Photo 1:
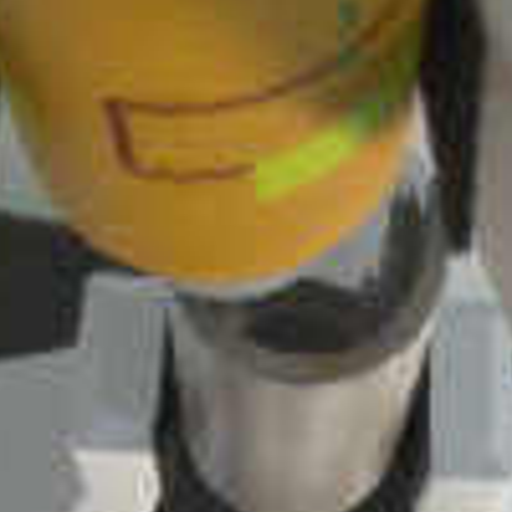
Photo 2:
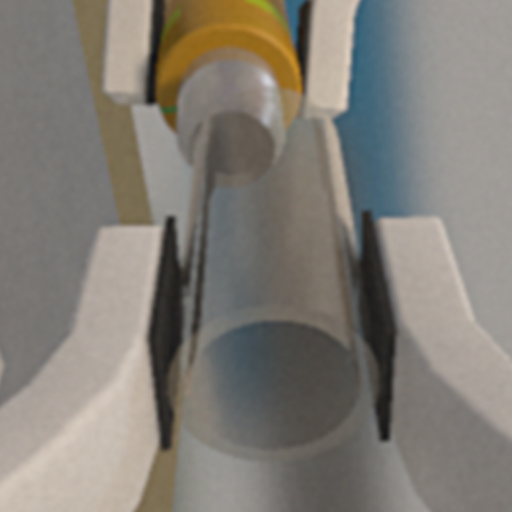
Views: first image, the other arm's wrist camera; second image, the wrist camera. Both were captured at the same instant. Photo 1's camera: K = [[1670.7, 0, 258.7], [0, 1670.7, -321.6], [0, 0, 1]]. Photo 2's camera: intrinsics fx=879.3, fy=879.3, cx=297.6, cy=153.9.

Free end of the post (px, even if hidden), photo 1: (234, 199)
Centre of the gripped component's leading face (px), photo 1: (306, 232)
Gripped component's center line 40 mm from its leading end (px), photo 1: (292, 389)
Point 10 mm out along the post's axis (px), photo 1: (240, 248)
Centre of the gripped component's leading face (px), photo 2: (267, 150)
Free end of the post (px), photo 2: (231, 150)
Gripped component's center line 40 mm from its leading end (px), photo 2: (273, 348)
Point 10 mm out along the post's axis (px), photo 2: (233, 187)
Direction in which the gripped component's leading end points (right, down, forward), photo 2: [-0.04, -0.49, 0.87]
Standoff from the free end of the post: 3 mm
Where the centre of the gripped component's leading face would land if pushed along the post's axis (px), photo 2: (266, 141)
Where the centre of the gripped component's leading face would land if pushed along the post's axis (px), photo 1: (305, 220)
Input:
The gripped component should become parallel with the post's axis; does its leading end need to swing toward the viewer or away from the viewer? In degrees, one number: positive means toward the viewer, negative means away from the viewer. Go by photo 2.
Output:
0.1
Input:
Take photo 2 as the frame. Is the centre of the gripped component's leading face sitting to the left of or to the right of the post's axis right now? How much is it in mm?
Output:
Right, 5 mm
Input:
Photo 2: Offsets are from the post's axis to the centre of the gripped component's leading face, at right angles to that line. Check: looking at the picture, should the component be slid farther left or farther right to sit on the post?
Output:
Farther left
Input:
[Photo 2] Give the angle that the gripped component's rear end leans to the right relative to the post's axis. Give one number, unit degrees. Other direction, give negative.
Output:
-2.5
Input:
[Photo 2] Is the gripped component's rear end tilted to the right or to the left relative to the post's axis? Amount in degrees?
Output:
Left, 2.5°
